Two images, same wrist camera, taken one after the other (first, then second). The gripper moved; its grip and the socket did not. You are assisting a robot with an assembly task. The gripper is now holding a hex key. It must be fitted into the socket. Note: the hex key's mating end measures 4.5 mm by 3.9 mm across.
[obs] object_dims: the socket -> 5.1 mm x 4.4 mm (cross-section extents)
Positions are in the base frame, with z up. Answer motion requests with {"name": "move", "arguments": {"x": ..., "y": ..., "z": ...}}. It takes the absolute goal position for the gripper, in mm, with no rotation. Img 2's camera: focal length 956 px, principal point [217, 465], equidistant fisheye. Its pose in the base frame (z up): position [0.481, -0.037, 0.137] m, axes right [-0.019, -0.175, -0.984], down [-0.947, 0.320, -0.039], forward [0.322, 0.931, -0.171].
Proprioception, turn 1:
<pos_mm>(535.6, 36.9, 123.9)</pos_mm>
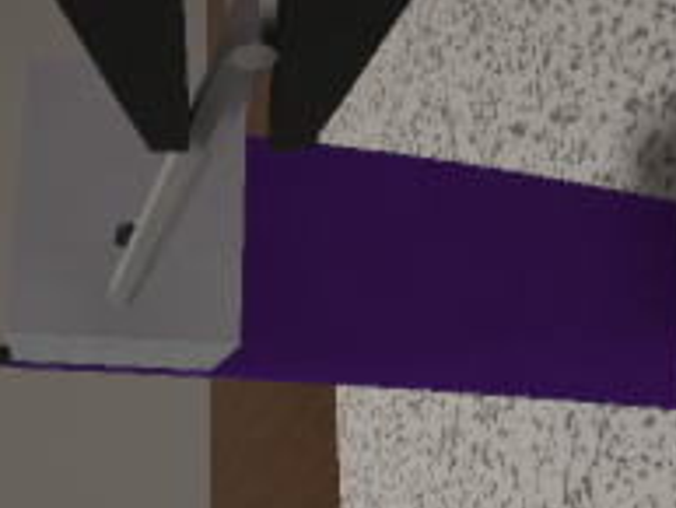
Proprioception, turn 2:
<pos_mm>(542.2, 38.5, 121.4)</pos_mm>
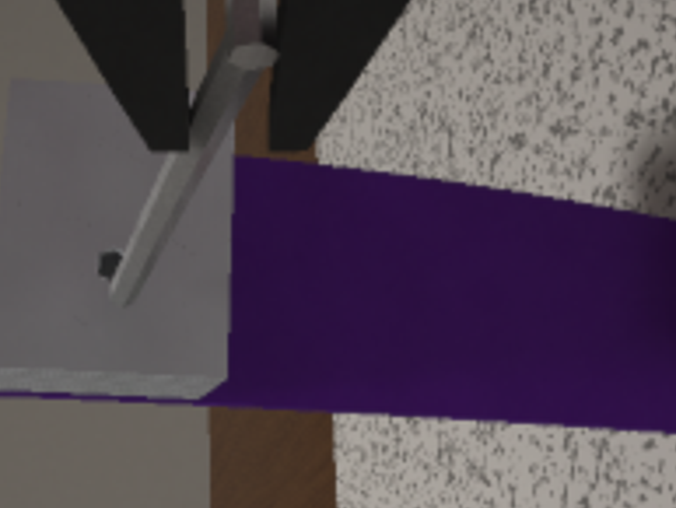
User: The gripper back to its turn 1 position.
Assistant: {"name": "move", "arguments": {"x": 535.6, "y": 36.9, "z": 123.9}}

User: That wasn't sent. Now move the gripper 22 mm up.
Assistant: {"name": "move", "arguments": {"x": 542.2, "y": 38.5, "z": 143.4}}
